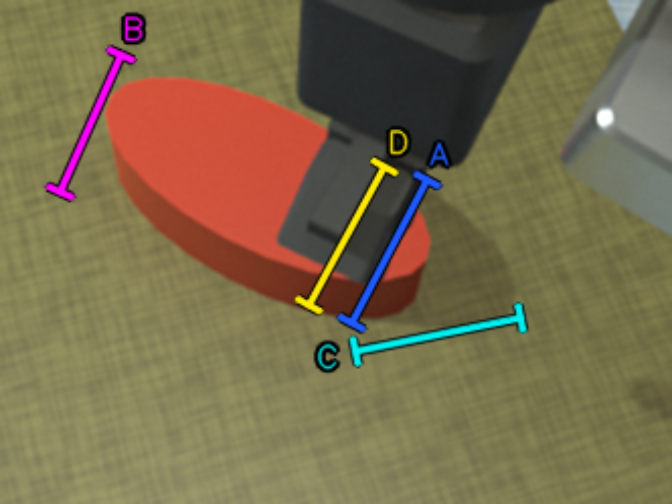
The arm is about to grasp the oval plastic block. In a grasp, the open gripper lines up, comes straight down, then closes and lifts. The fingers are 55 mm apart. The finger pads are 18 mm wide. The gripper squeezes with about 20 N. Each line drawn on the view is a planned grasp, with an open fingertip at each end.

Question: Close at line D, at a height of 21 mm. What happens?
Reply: It's held firmly, and lifts cleanly.
